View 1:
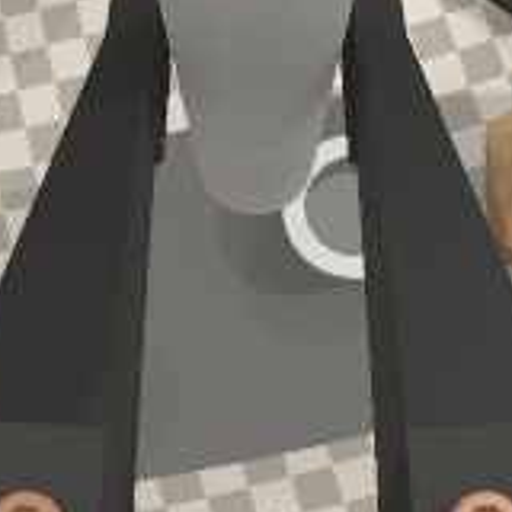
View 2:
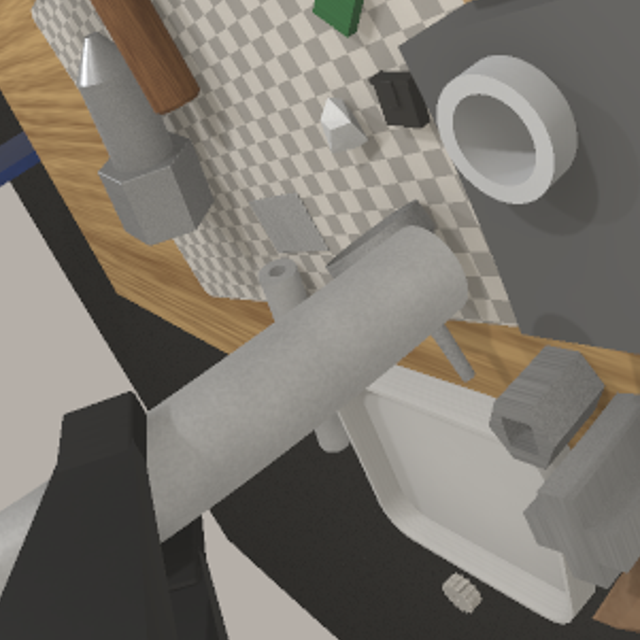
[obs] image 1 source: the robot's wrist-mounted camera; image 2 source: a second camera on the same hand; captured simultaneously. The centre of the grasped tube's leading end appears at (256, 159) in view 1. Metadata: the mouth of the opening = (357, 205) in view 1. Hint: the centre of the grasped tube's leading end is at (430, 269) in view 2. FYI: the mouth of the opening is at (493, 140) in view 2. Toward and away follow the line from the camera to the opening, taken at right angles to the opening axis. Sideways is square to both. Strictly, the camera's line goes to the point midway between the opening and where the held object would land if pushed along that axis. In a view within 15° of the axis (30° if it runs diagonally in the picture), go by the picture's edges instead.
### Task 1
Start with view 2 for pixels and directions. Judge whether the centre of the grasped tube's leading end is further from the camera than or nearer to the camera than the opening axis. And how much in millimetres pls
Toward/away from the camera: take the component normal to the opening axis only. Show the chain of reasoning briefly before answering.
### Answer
Leading end at (430, 269), opening at (493, 140)
Gap along the axis ≈ 19.9 mm
Pushed straight in, it lands at (488, 216)
Its miss has a component of 51.9 px further from the camera
Scale that way ≈ 3.23 px/mm
Offset = 51.9 / 3.23 = 16.1 mm
Answer: 16.1 mm further
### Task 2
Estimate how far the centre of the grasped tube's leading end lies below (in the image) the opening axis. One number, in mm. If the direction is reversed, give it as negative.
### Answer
10.5
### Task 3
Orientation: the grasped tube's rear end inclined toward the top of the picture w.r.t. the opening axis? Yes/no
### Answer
yes
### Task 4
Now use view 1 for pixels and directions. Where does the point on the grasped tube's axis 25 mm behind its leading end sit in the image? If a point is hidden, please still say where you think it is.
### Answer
(256, 125)
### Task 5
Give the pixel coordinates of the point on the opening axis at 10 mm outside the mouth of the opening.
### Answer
(361, 198)
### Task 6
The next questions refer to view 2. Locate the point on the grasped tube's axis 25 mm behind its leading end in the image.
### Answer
(338, 342)
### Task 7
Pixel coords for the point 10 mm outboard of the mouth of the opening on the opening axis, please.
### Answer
(463, 165)
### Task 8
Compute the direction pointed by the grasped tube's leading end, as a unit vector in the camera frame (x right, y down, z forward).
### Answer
[0.82, -0.54, 0.20]
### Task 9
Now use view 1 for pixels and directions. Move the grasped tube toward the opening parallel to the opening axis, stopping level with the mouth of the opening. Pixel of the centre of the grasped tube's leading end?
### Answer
(258, 176)
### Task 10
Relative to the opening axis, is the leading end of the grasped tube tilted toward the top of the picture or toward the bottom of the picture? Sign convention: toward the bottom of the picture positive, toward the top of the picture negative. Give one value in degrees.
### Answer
2
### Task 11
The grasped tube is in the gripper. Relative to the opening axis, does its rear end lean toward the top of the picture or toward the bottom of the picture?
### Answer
up
